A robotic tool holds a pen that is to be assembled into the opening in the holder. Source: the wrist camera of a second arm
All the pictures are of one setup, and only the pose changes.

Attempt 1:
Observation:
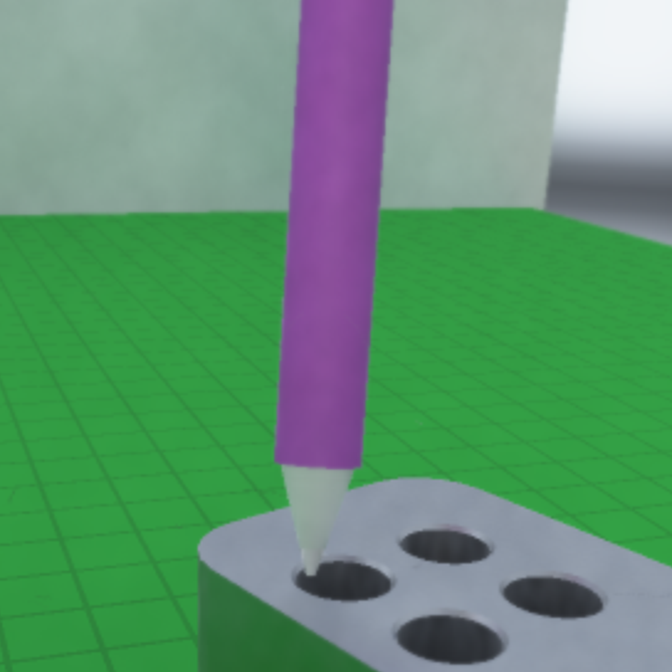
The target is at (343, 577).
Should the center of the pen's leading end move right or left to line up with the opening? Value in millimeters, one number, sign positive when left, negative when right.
-4

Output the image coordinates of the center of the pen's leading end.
(310, 575)

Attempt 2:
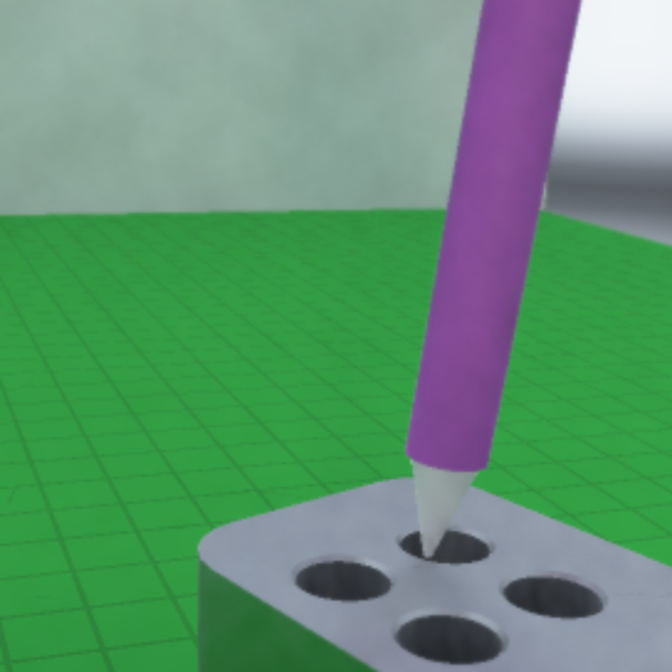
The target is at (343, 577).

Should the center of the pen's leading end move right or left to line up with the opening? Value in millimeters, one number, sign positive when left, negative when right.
9

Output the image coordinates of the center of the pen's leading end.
(427, 555)

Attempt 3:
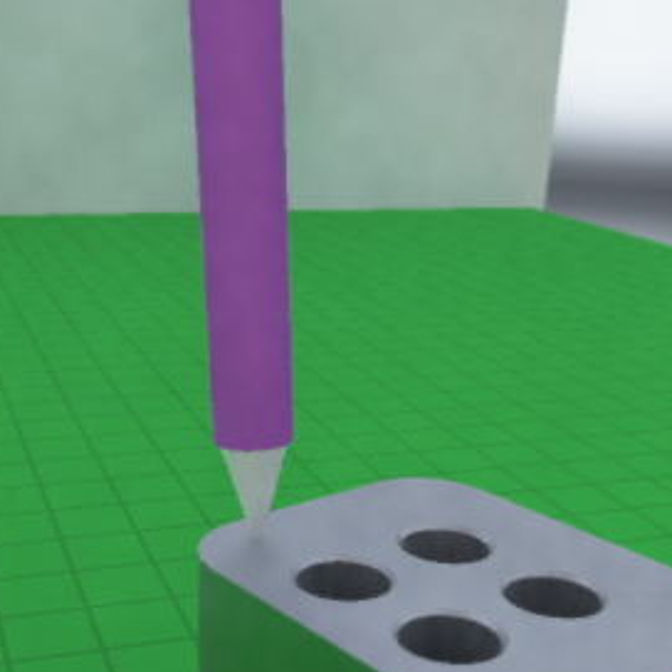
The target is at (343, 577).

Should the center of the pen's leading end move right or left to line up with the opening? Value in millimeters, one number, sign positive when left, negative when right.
-10

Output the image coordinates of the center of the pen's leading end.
(257, 537)

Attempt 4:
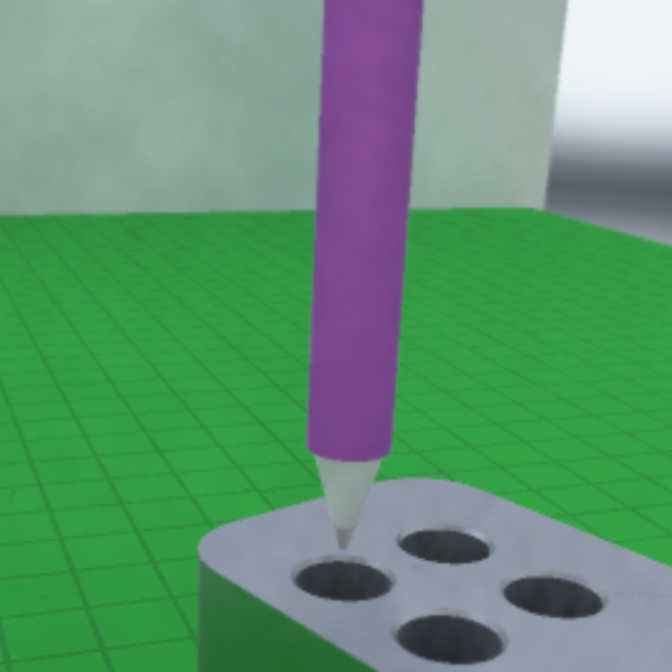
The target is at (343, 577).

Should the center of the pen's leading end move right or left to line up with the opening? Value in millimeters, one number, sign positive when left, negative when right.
0

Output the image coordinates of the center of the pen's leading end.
(343, 547)

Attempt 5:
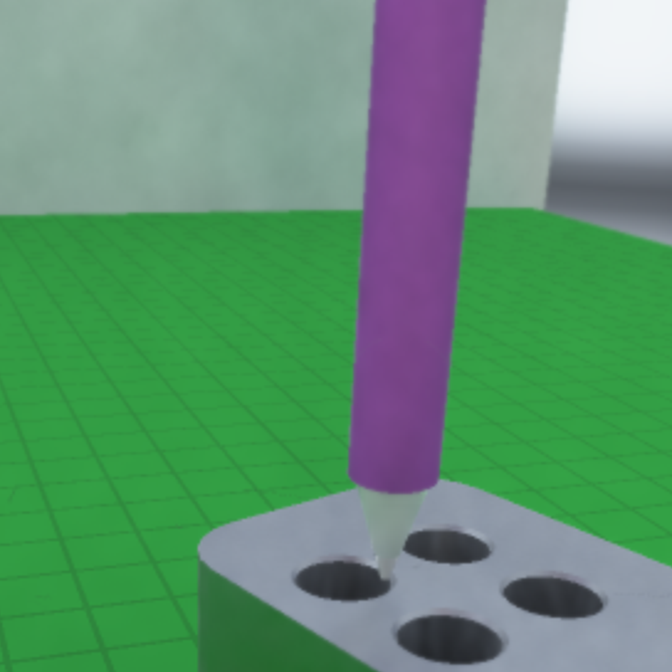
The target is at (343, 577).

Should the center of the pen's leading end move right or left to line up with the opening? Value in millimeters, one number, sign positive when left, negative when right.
5

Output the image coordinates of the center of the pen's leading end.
(385, 577)

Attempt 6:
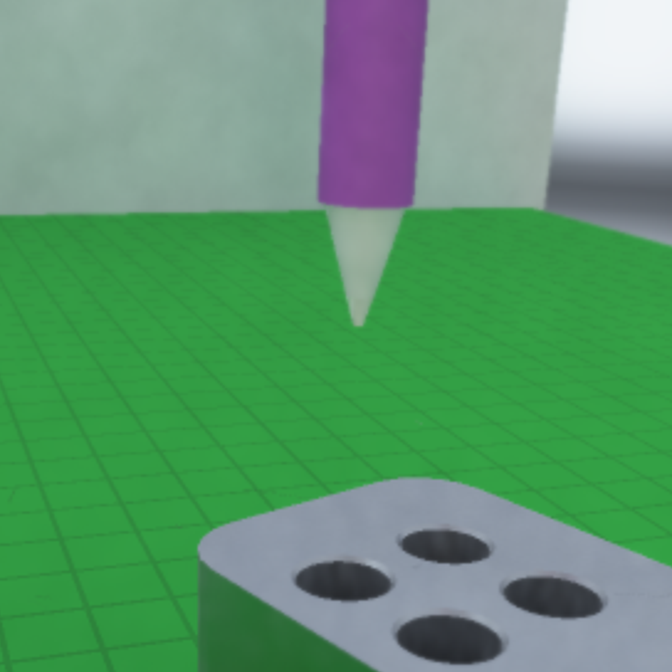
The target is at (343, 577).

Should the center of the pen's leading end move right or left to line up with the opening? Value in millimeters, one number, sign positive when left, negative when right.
0

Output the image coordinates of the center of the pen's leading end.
(358, 325)

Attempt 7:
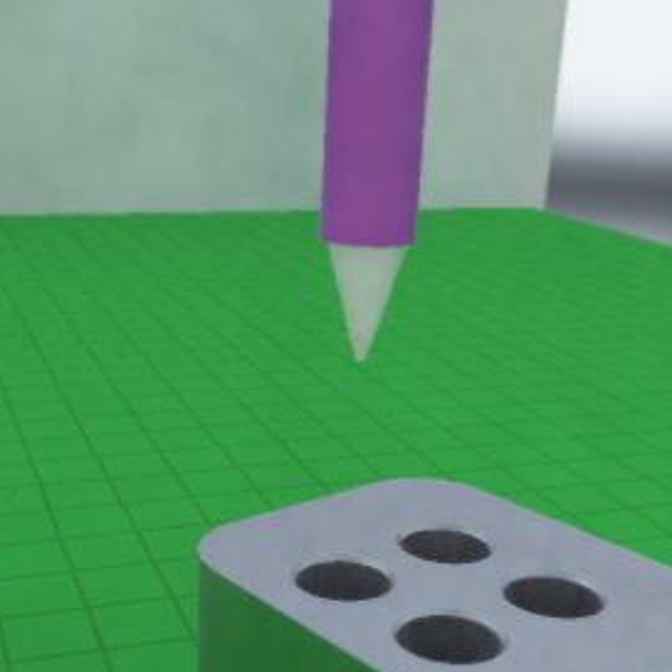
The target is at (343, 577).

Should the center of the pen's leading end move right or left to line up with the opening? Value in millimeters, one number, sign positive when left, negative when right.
0

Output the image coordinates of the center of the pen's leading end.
(360, 359)

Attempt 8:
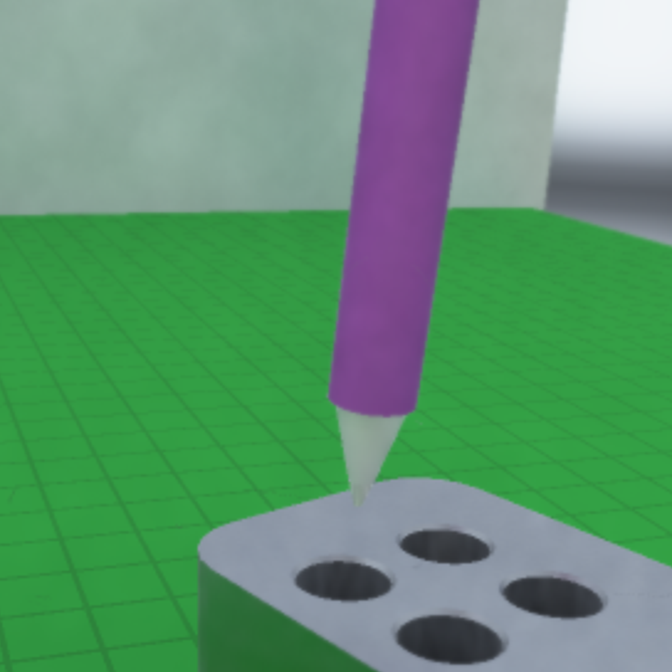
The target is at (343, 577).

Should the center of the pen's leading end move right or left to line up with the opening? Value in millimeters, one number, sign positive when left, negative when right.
1

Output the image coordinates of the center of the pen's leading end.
(357, 504)
